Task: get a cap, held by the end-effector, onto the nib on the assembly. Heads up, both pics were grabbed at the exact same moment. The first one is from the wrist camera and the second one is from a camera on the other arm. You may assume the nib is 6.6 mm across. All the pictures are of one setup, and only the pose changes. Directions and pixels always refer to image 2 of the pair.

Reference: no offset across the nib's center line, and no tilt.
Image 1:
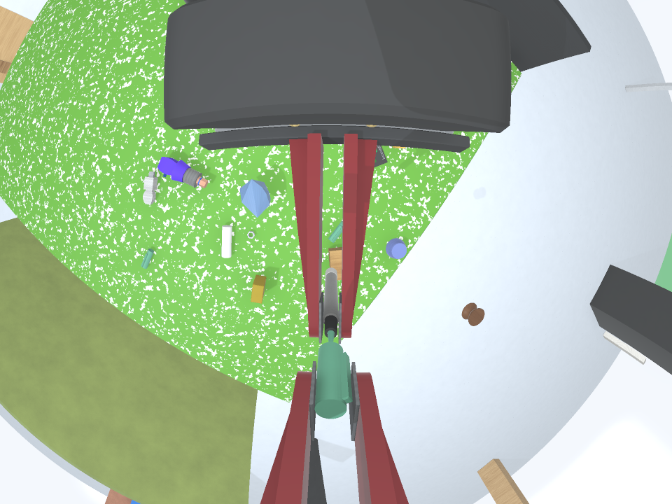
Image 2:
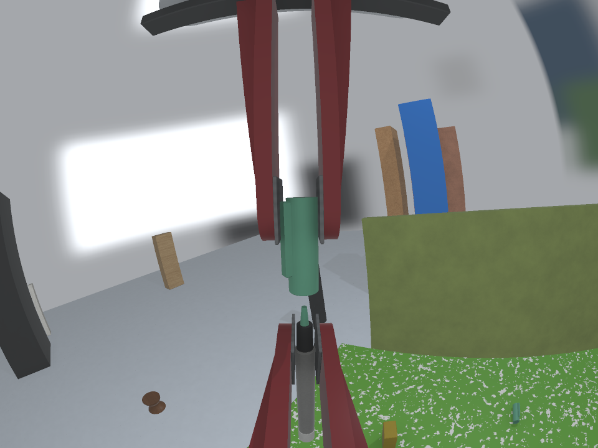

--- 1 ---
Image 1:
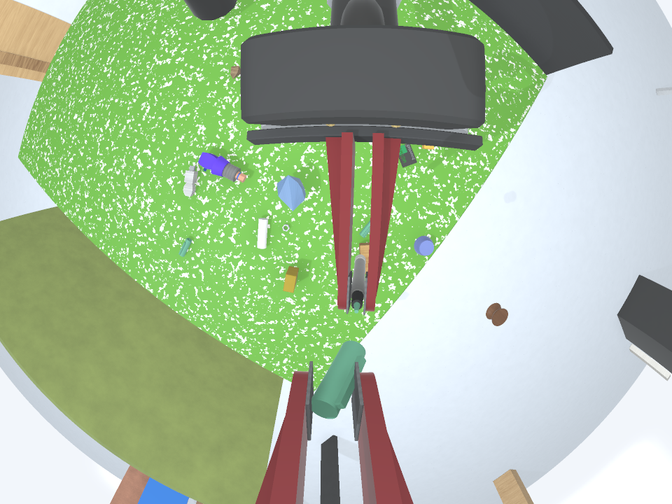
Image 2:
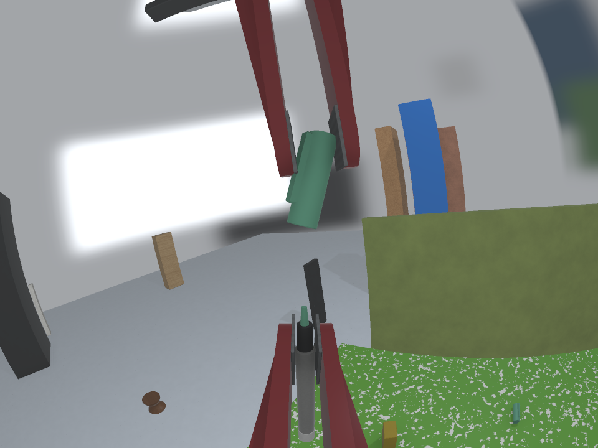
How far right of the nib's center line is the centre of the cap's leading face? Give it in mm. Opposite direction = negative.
0
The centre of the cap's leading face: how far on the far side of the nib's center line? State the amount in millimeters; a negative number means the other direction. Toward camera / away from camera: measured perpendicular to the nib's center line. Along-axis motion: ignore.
2
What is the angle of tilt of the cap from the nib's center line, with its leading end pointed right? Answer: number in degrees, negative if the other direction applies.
-15

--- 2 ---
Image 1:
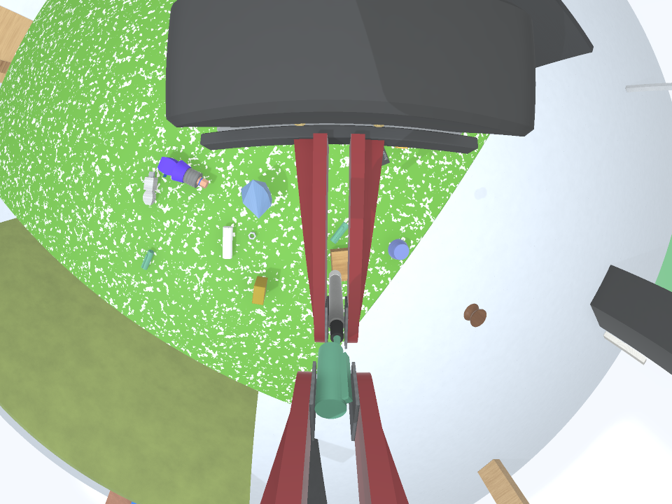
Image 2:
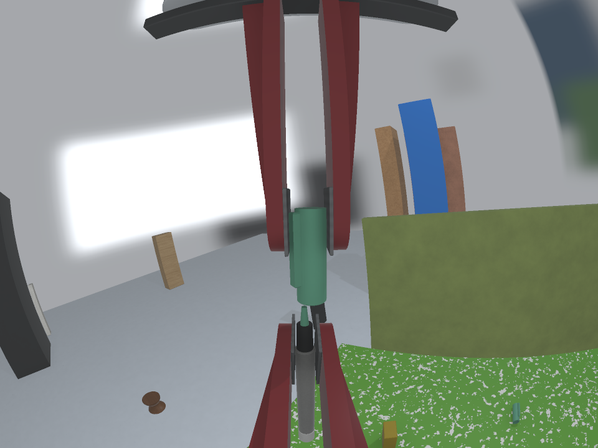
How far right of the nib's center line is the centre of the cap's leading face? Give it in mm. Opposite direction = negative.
3
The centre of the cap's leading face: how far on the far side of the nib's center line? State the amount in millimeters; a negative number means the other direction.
0
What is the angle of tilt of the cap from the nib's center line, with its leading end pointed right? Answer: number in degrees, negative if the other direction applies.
0

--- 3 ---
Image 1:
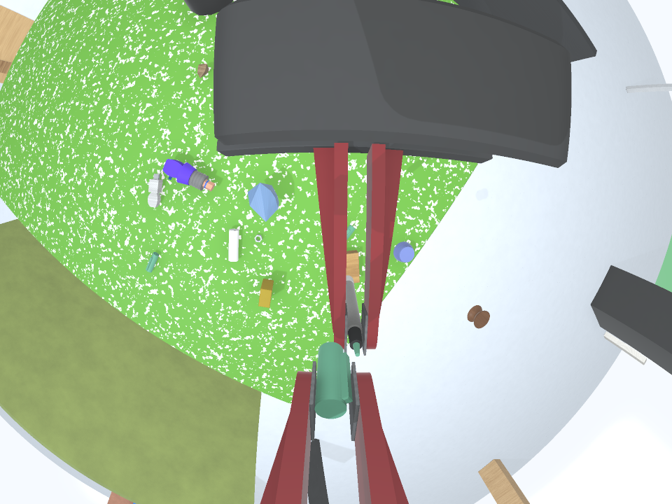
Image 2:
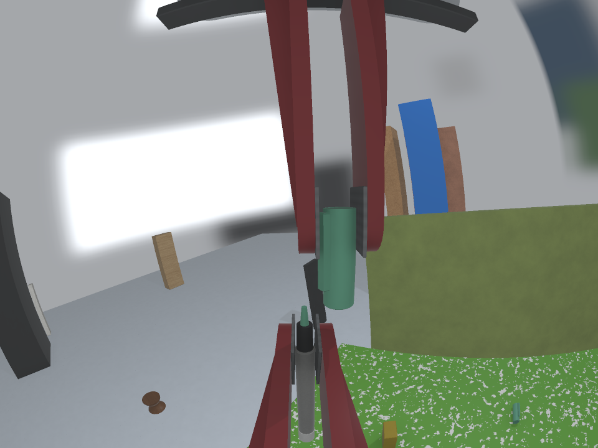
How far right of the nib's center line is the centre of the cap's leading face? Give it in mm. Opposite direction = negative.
12
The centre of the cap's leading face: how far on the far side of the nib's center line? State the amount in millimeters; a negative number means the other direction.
-3
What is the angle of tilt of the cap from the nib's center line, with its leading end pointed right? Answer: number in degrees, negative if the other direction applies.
0

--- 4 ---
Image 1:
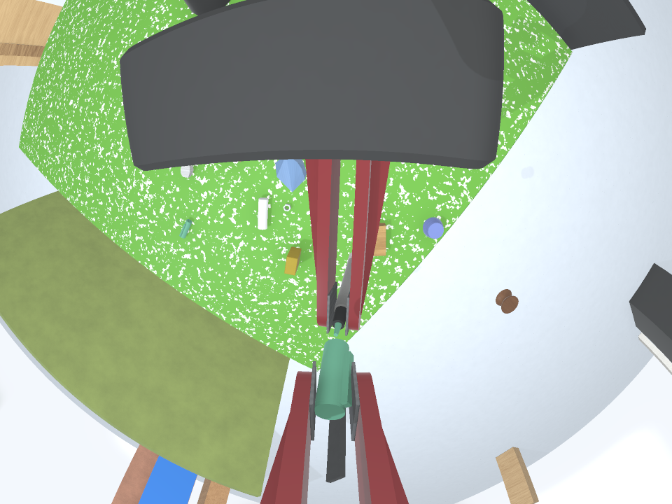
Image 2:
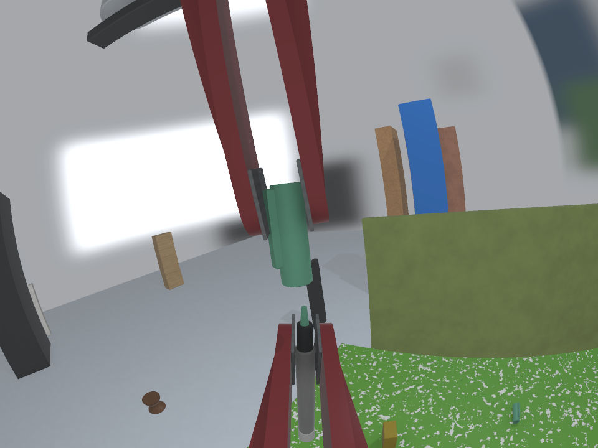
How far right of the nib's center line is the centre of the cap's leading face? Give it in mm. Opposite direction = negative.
-2
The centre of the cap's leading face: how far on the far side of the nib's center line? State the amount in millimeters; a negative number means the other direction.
-3
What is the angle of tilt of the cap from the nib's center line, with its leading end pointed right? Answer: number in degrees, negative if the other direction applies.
5

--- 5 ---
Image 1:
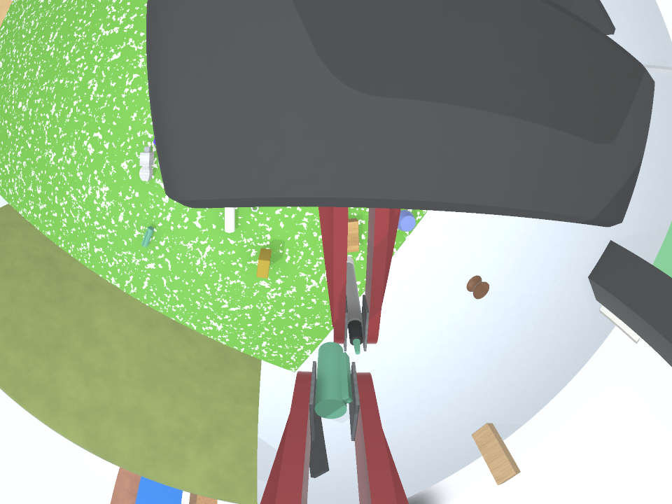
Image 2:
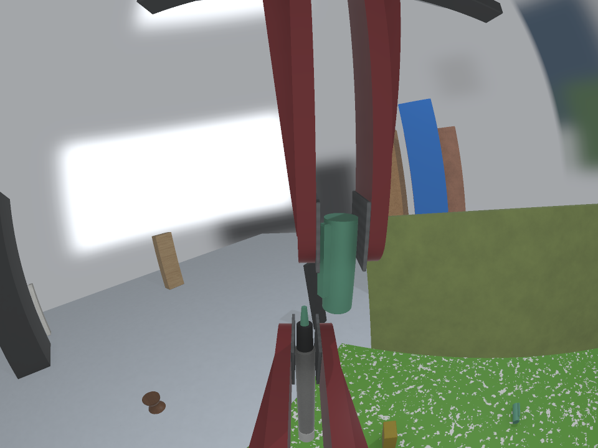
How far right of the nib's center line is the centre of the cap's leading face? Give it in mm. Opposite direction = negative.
12
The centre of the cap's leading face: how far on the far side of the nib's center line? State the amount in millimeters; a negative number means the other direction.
-1
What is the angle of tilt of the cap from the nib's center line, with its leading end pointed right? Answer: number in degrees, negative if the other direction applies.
-1
